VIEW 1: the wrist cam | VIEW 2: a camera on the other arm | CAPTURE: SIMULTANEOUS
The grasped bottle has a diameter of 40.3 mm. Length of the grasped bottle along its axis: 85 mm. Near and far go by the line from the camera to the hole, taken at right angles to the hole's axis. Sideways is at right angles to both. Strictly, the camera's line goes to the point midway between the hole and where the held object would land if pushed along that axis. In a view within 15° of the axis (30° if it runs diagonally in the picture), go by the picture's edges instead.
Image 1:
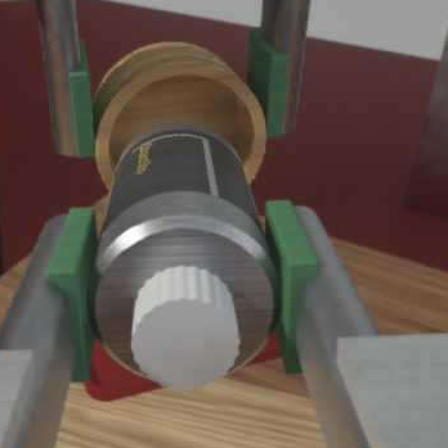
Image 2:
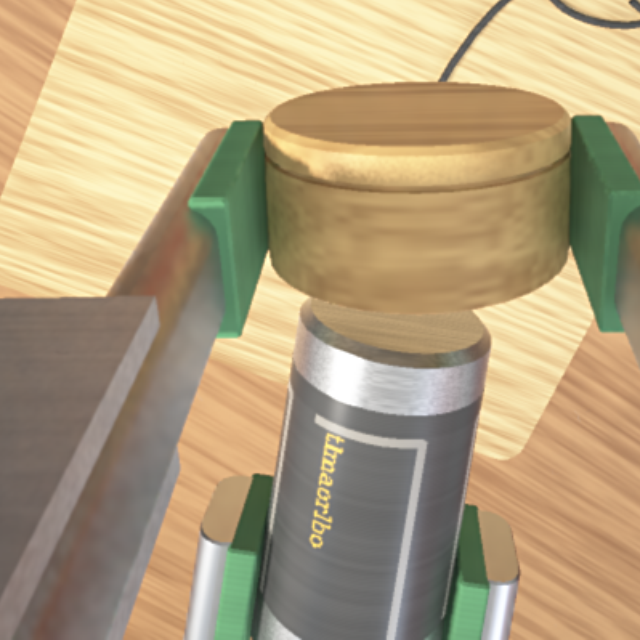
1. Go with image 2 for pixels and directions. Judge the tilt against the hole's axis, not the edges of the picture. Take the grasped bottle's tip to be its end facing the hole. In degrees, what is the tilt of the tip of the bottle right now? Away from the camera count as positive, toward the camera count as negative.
+5°
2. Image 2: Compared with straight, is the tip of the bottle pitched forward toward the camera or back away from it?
The tip is pitched back away from the camera.
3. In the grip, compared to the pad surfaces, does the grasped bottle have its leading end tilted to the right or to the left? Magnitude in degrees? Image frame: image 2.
0°
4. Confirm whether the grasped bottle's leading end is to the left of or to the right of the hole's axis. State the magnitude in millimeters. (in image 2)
4.6 mm left
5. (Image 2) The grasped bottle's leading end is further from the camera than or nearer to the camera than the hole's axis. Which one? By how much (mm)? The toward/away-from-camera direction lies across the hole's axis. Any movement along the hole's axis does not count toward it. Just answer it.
4.5 mm further
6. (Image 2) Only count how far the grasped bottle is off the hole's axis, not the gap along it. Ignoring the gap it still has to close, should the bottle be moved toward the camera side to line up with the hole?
Yes
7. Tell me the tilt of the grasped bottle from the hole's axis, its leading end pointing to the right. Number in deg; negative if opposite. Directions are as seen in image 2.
10
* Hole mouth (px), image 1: x=183, y=146
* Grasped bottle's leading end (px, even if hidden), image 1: x=179, y=181
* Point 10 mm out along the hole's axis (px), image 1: x=189, y=158
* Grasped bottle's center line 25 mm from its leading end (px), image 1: x=180, y=213
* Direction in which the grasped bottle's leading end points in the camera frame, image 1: [-0.02, -0.33, 0.94]
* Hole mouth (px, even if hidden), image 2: x=418, y=245
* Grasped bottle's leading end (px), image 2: x=397, y=313
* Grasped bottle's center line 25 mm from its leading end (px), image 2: x=378, y=428
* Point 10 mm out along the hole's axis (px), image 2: x=419, y=292
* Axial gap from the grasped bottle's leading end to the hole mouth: 16.6 mm
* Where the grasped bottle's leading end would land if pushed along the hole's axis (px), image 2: x=396, y=236
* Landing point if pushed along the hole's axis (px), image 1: x=170, y=160
